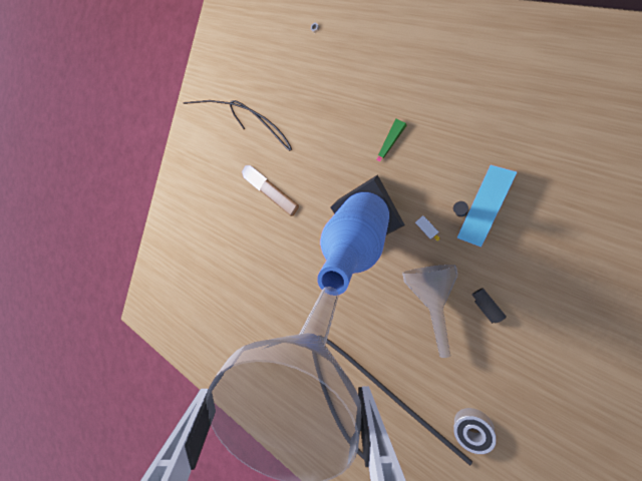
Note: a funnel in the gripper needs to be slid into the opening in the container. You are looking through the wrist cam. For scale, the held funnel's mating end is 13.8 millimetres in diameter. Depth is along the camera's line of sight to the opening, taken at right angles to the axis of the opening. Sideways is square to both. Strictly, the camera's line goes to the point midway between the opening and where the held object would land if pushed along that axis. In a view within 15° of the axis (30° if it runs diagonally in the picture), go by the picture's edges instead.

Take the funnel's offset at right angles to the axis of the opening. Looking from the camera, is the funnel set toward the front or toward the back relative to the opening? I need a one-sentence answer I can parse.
It is set toward the back.

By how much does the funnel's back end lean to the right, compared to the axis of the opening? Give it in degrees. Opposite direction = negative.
2

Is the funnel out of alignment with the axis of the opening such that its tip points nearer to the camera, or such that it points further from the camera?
further

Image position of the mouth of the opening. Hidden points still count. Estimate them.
(332, 281)

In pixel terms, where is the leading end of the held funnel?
(330, 294)

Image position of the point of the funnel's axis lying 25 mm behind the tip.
(321, 316)

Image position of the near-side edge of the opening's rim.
(337, 272)

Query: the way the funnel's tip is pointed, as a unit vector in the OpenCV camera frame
[0.22, -0.32, 0.92]

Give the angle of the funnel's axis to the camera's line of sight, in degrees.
31°

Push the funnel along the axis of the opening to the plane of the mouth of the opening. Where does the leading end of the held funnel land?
(332, 288)

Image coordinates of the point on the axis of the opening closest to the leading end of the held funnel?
(330, 286)
